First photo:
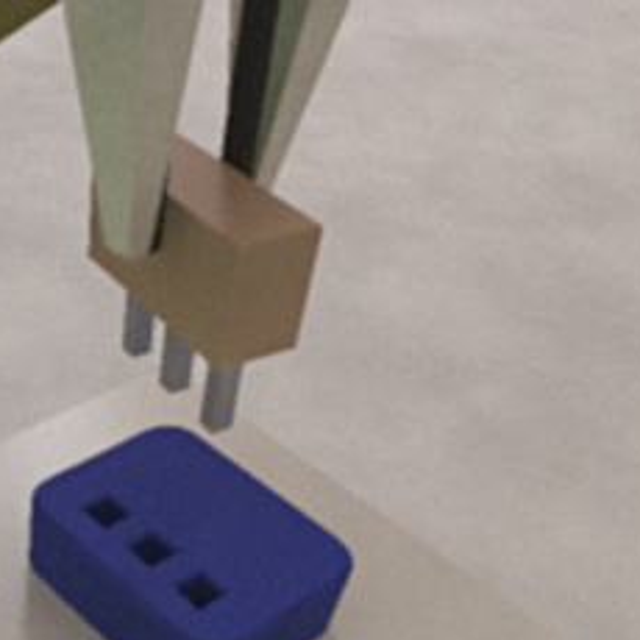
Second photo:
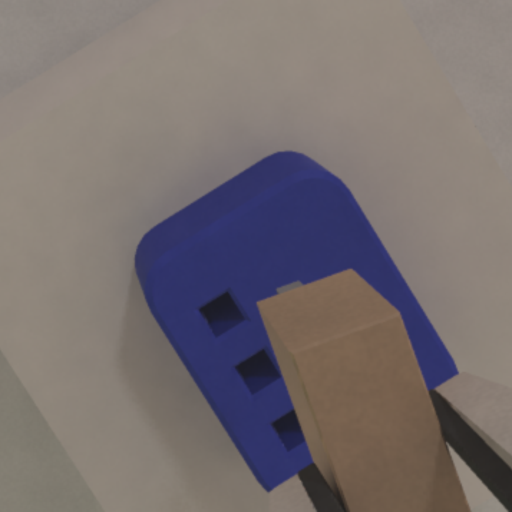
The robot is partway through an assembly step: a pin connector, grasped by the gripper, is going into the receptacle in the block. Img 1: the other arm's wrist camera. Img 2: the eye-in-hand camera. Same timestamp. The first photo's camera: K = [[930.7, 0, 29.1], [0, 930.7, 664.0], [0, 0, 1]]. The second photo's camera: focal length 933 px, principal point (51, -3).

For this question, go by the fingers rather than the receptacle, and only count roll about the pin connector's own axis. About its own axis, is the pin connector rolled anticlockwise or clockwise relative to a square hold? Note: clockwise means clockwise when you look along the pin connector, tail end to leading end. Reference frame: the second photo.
clockwise
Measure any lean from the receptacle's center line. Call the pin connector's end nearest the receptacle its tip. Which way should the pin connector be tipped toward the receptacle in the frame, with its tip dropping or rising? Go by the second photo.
rising
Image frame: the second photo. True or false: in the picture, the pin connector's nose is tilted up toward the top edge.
False
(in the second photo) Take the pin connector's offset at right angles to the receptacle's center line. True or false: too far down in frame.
False
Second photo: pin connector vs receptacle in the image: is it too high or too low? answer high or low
high
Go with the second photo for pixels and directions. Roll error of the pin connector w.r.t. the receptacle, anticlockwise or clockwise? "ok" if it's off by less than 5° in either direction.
clockwise
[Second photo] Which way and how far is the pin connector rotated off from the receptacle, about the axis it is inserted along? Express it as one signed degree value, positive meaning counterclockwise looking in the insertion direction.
-12°
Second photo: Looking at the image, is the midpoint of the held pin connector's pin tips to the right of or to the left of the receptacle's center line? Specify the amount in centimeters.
0.23 cm right
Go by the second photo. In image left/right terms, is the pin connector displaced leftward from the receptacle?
No
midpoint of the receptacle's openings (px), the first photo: (152, 548)
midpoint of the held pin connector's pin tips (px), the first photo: (174, 386)
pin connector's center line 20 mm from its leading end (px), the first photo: (189, 263)
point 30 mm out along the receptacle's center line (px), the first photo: (179, 403)
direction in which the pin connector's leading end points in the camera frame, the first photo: [0.00, 0.66, 0.75]
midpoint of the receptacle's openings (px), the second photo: (258, 373)
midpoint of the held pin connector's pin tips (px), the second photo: (319, 374)
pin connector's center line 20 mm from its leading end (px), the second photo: (366, 440)
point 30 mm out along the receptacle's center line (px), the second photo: (313, 471)
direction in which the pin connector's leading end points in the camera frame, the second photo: [0.00, 0.00, 1.00]
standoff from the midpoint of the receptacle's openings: 2.50 cm
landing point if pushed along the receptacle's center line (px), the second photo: (273, 308)
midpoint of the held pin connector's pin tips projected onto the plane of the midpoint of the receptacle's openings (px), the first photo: (152, 503)
